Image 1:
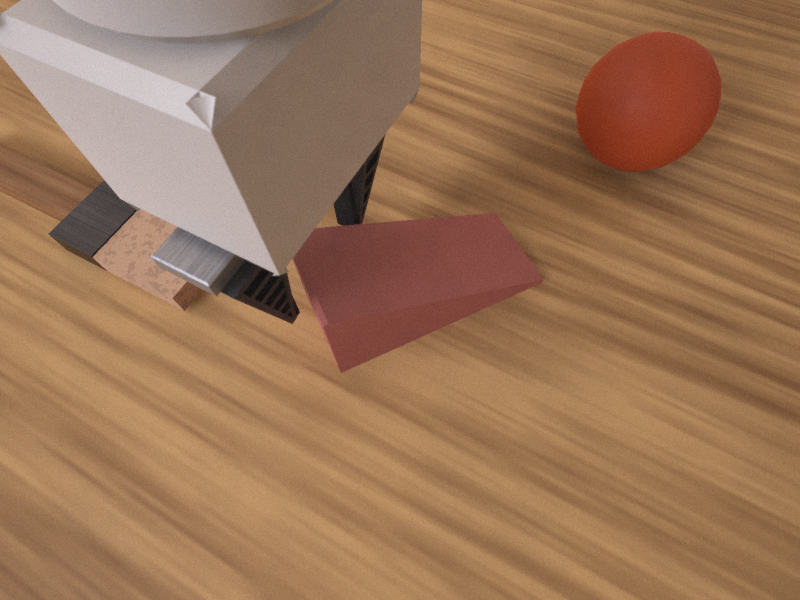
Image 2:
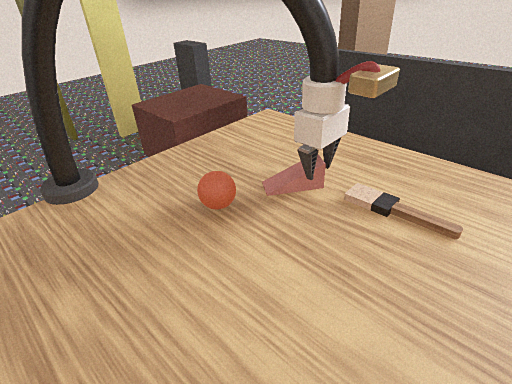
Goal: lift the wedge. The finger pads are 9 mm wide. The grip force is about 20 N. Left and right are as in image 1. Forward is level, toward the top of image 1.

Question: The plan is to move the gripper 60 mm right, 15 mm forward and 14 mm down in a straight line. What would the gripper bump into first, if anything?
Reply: The wedge
